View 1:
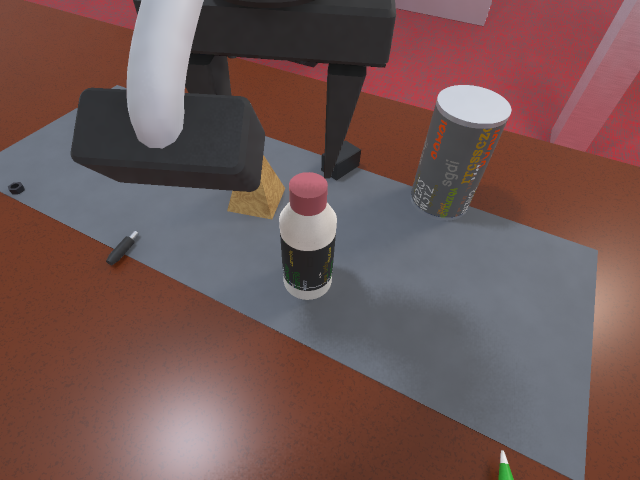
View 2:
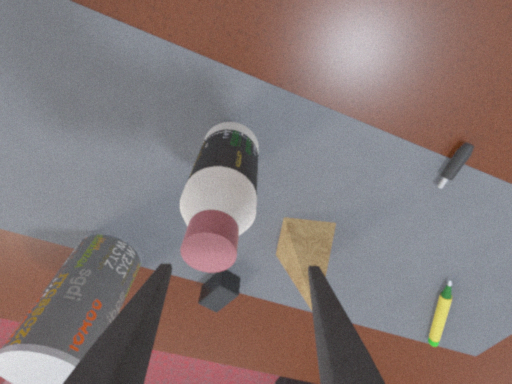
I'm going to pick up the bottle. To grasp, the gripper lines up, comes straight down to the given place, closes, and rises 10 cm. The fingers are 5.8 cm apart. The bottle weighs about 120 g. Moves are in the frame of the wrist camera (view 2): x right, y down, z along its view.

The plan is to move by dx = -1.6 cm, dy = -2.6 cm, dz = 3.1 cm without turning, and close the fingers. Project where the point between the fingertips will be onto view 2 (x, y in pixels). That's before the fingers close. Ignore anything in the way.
(212, 203)

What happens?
It slips out as the fingers close.

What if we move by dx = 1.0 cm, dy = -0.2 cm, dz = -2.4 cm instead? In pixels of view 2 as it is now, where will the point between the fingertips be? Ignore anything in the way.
(264, 279)

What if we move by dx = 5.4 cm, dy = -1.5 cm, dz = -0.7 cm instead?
(372, 233)

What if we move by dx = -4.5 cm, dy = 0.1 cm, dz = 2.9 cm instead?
(155, 256)

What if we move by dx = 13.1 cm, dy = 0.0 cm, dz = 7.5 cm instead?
(439, 239)
